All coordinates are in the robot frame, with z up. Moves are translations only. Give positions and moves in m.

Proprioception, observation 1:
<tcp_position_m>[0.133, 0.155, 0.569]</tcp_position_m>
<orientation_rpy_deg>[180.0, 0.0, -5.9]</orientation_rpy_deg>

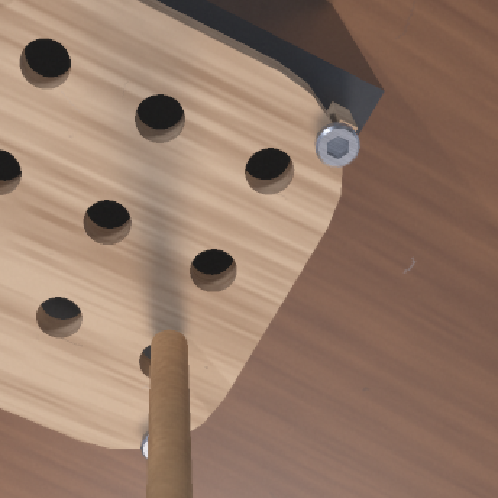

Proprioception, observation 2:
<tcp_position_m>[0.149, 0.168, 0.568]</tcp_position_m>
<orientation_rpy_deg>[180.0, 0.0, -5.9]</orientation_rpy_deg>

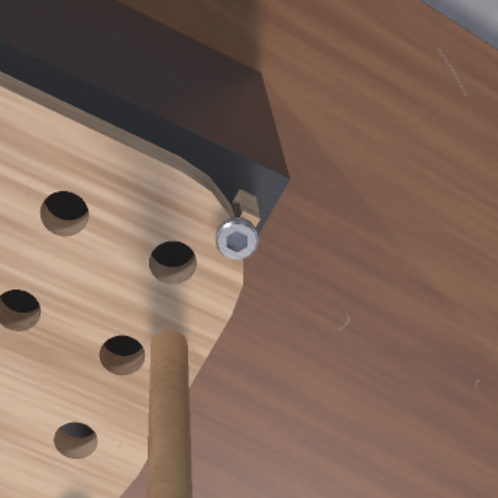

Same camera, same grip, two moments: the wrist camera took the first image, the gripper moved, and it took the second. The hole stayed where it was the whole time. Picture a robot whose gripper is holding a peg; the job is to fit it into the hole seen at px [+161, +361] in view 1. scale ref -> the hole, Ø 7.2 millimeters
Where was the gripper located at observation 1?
[0.133, 0.155, 0.569]
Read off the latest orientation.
[180.0, 0.0, -5.9]
